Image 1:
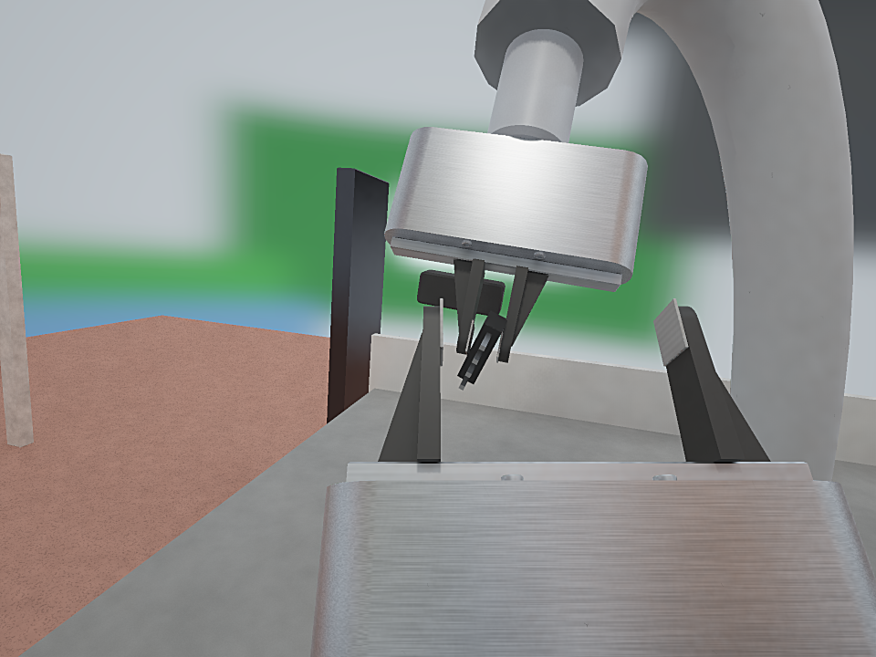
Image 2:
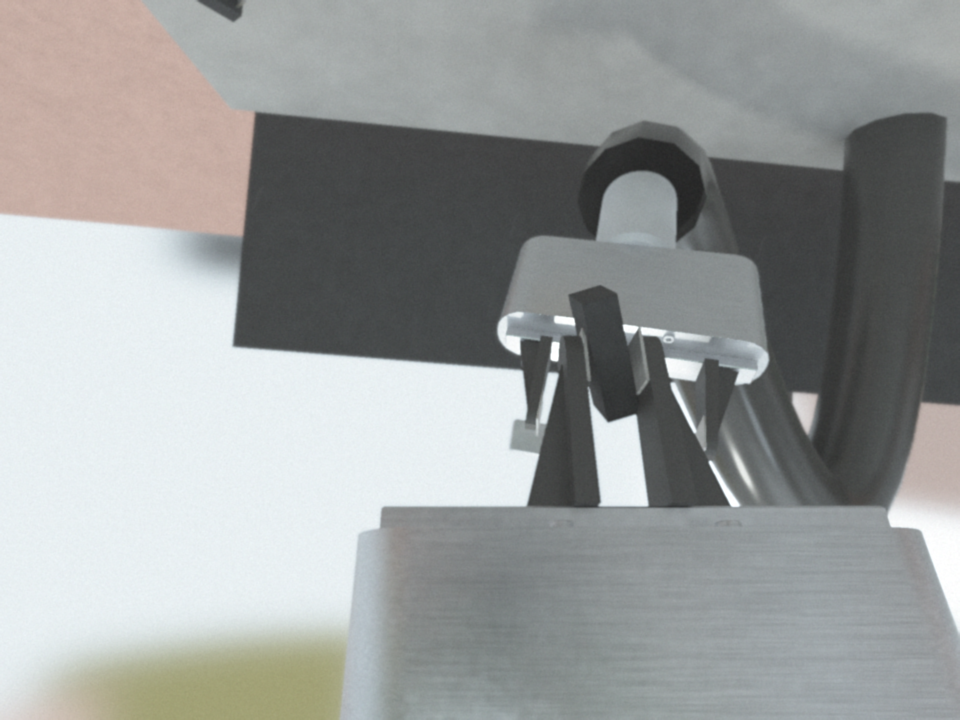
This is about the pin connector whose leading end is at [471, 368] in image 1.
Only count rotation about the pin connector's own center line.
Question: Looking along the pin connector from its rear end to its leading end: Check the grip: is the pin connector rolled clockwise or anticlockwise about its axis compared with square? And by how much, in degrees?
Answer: 15.8° anticlockwise
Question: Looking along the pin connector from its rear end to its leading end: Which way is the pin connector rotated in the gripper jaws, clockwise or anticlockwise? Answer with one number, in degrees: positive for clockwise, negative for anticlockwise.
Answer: -15.8
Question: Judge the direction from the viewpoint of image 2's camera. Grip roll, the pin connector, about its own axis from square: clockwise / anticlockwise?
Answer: anticlockwise
